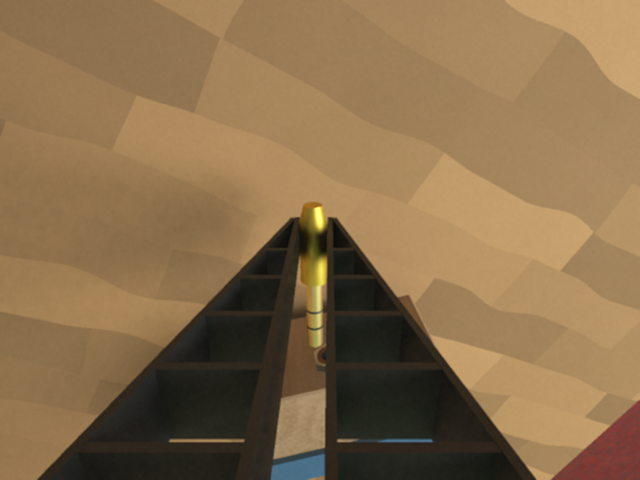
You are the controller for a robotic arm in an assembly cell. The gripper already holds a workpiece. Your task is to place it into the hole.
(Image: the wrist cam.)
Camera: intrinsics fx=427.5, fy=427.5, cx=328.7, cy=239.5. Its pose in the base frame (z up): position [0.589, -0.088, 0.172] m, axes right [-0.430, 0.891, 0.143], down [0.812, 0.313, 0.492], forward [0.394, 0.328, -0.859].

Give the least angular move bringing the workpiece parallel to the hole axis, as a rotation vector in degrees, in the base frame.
[-3, 5, 10]

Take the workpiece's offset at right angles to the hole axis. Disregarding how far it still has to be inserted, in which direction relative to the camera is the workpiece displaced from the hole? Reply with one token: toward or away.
away

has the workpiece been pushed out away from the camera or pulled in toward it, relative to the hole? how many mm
pushed out away from the camera, 1 mm

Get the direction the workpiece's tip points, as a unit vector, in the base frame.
[0.90, 0.42, 0.10]

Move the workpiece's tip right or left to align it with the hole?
Right

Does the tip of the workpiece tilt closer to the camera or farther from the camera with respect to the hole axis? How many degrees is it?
Closer, 6°

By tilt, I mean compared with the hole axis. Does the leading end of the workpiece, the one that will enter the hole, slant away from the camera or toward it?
toward

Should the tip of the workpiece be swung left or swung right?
It should be swung right.

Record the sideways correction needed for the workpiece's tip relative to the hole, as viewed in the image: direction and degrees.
Right, 10°
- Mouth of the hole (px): [329, 354]
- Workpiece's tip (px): [315, 343]
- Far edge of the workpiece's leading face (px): [314, 340]
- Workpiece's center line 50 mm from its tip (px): [313, 231]
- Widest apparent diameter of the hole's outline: 16 px
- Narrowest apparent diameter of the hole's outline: 12 px
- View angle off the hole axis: 45°
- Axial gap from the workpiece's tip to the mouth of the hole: 7 mm
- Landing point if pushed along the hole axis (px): [317, 355]
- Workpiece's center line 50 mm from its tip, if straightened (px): [291, 240]
